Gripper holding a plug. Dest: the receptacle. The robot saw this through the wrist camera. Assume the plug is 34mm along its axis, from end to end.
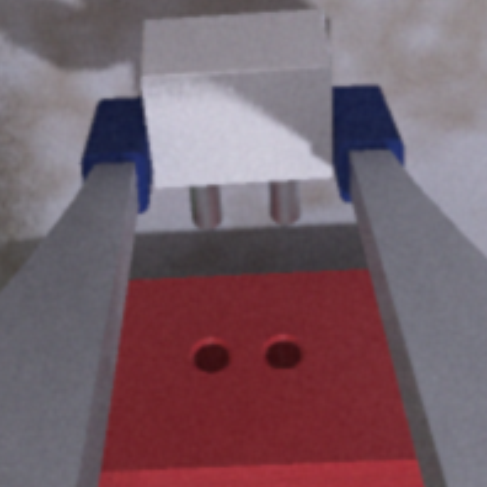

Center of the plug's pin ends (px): (246, 216)
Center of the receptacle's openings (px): (247, 353)
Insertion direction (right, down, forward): [0.06, 0.77, 0.64]
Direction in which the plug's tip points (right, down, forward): [0.06, 0.77, 0.64]
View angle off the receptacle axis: 37 degrees
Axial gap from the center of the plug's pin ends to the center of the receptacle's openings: 27.2 mm
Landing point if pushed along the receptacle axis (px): (254, 328)

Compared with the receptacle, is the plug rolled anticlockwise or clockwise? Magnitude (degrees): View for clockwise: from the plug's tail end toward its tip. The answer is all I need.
1 degree anticlockwise

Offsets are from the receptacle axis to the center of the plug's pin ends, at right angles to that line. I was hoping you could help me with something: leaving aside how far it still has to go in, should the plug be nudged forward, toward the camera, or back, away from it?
forward
